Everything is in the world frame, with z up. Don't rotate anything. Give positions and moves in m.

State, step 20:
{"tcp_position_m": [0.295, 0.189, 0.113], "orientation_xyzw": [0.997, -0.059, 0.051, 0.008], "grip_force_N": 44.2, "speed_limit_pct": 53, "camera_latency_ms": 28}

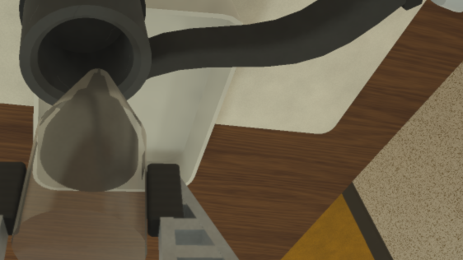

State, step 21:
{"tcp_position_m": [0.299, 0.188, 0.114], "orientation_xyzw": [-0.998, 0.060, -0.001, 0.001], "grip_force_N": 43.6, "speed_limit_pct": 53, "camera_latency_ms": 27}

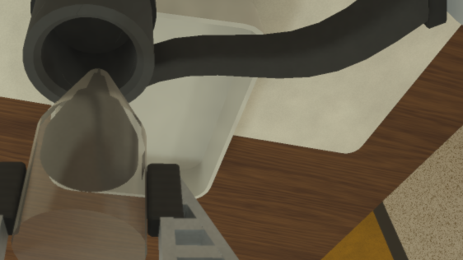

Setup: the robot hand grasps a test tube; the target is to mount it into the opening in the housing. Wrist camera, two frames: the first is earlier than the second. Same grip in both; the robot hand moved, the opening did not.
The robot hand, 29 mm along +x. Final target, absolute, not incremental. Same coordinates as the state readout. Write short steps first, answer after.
Now at [0.299, 0.188, 0.114]
Move by [0.029, 0.000, 0.000]
x: 0.299 + 0.029 = 0.328
y: 0.188 + 0.000 = 0.188
z: 0.114 + 0.000 = 0.114
Final answer: [0.328, 0.188, 0.114]
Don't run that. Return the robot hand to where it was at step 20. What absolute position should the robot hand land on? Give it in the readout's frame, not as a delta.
[0.295, 0.189, 0.113]
